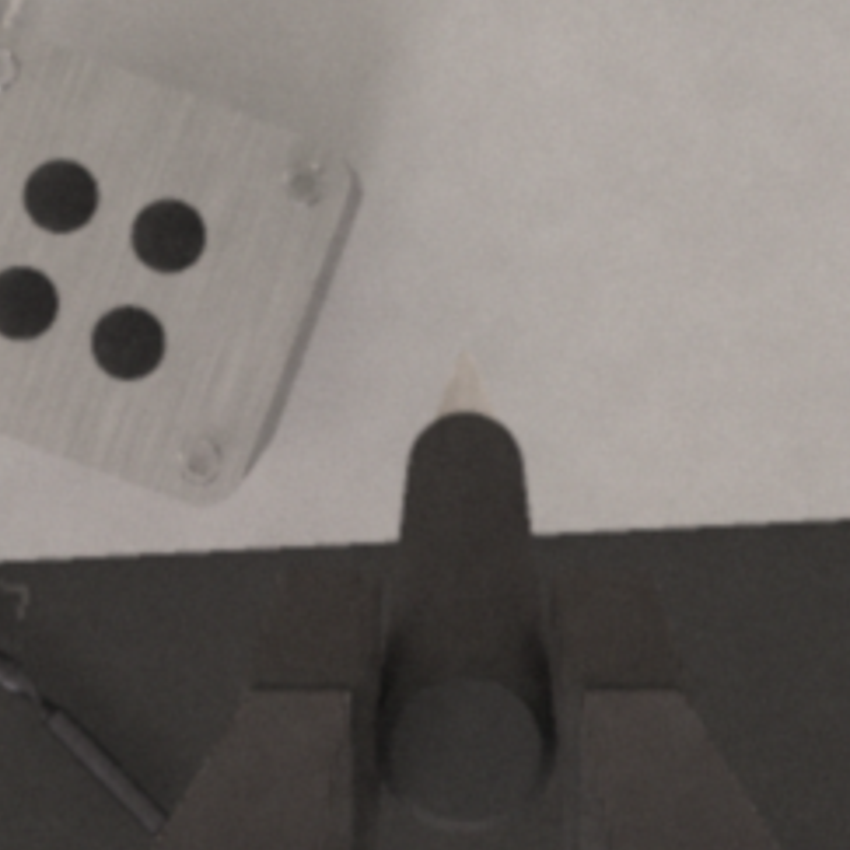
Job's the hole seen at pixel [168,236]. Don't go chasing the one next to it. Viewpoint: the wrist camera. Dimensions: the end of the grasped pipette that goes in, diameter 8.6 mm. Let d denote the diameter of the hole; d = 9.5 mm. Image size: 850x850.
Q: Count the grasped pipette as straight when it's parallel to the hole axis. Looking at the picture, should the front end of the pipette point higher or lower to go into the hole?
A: lower

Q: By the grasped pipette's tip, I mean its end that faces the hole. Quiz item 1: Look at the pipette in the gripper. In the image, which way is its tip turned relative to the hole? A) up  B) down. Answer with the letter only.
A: A

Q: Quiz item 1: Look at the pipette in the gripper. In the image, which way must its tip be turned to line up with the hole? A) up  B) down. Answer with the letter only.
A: B

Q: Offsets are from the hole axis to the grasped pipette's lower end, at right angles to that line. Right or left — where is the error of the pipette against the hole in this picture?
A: Right

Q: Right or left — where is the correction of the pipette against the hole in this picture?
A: Left

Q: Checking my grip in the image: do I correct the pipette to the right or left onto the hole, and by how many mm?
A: Left, 36.5 mm

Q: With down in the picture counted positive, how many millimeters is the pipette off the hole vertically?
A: 14.0 mm
